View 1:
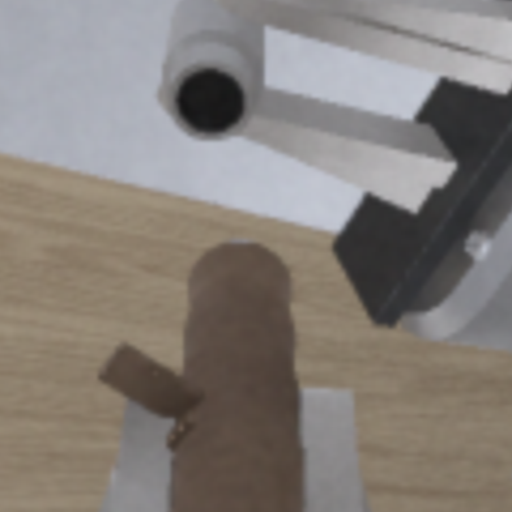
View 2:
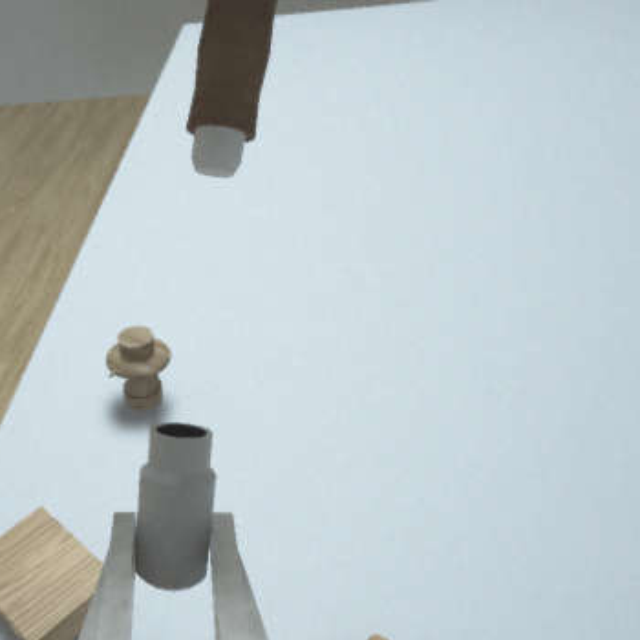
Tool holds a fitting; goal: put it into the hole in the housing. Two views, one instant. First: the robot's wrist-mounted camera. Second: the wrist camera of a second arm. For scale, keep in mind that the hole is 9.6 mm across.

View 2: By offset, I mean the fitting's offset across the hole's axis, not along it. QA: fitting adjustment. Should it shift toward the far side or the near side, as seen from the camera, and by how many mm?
Far side, 5 mm
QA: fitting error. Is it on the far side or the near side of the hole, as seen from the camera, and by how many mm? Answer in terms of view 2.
Near side, 5 mm
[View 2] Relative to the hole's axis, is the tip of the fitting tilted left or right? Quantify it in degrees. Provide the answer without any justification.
Left, 4.9°
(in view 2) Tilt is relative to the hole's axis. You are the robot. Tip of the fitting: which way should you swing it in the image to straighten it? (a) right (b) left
a
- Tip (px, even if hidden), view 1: (240, 265)
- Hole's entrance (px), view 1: (210, 101)
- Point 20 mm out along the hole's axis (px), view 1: (205, 161)
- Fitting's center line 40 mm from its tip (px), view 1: (238, 458)
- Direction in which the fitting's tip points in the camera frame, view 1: [0.02, -0.41, 0.91]
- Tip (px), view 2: (213, 173)
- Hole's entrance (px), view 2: (181, 430)
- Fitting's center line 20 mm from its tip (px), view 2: (235, 38)
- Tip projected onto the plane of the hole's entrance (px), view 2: (191, 438)
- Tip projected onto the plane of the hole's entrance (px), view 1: (245, 104)
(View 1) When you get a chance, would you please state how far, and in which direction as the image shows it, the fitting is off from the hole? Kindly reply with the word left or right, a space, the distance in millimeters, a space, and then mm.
right 5 mm
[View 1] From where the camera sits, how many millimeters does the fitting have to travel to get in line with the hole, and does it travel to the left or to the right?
5 mm, to the left
